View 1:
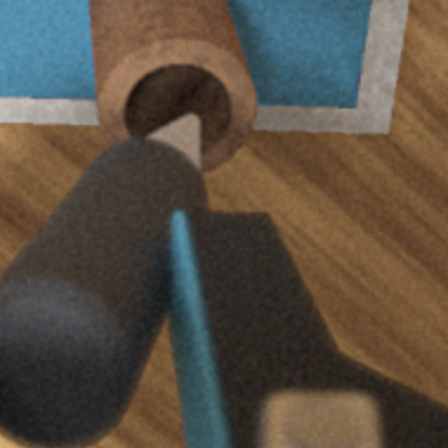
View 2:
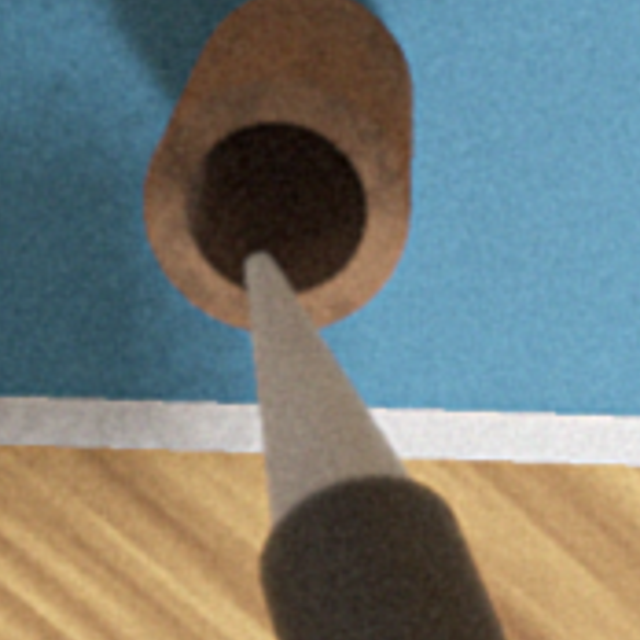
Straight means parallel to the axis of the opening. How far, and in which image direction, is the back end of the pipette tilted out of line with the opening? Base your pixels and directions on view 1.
11° to the left
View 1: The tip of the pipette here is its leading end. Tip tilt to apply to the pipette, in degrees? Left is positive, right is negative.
+11°
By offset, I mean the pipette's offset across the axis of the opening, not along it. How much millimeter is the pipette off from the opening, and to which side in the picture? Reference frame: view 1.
1 mm to the right
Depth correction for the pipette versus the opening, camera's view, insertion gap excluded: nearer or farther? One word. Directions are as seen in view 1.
farther
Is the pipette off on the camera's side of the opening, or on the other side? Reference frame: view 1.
the camera's side
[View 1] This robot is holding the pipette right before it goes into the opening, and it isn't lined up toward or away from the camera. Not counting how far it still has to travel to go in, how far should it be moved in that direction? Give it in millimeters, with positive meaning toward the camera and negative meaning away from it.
-2 mm
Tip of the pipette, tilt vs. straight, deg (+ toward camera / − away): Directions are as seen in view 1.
-18°
